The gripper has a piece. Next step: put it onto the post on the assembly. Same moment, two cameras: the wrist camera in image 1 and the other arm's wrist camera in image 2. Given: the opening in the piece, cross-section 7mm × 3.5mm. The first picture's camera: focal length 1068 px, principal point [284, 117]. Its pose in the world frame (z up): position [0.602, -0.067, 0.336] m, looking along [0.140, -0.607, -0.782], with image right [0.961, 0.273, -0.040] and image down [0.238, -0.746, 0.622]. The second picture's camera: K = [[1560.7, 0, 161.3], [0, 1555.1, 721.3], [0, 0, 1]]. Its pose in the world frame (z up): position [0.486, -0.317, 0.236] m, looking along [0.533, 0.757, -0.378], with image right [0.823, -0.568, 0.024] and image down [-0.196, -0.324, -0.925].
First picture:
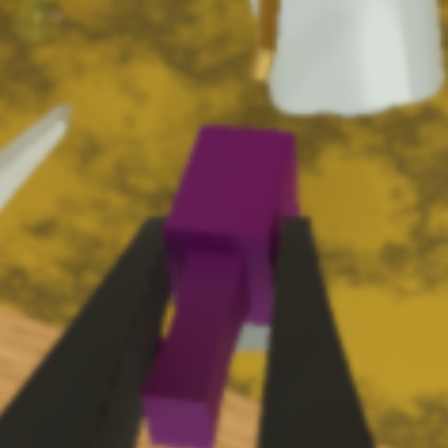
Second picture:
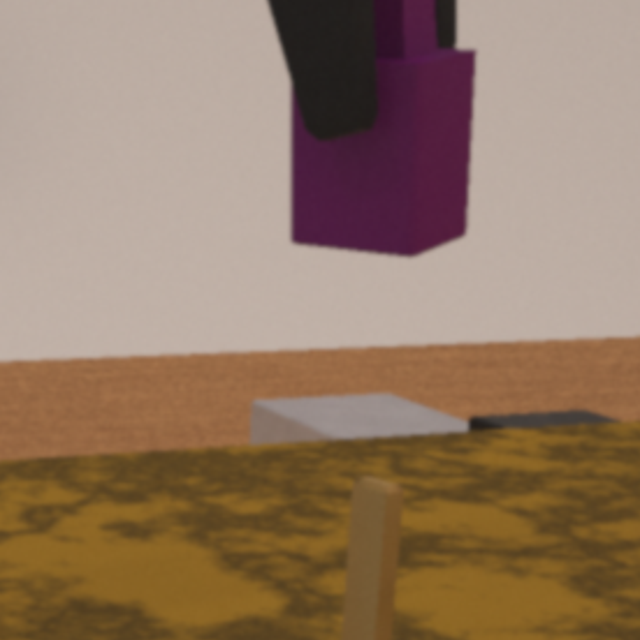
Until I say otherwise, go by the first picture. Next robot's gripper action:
Tilt the piece's rear end 7 degrees right and 2 degrees towards the camera, pivoting on its leading end. Turn it 18 degrees clockwise, as seen from its rear end. Shift the piece 0.26 cm away from the camera. Then slide it straight on.
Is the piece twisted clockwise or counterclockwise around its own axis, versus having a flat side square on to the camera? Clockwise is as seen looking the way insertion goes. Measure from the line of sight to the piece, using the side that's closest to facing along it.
Counterclockwise
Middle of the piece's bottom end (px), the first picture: [251, 171]
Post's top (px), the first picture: [263, 67]
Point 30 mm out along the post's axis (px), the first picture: [251, 186]
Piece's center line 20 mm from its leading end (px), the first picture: [221, 273]
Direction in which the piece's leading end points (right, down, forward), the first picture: [0.17, -0.63, 0.75]
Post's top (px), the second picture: [378, 481]
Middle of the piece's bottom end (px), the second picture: [378, 239]
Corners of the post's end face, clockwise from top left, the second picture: [354, 477], [370, 475], [403, 485], [386, 487]
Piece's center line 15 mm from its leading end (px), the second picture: [381, 109]
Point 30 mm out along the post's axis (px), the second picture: [397, 238]
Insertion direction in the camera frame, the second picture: [-0.02, 0.93, 0.38]
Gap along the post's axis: 2.97 cm
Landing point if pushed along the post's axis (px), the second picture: [360, 477]
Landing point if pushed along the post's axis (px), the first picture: [262, 54]
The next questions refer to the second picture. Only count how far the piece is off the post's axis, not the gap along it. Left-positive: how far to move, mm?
-2.3 mm
